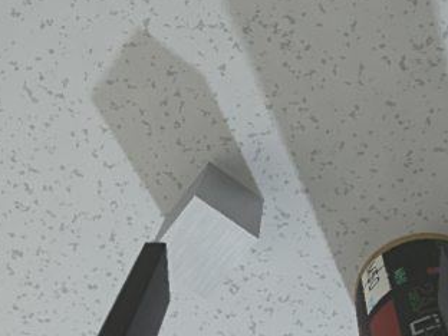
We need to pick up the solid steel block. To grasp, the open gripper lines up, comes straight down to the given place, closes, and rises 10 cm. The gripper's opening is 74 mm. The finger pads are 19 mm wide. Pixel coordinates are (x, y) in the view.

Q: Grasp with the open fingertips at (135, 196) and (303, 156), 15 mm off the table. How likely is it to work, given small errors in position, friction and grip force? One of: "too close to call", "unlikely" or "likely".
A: unlikely
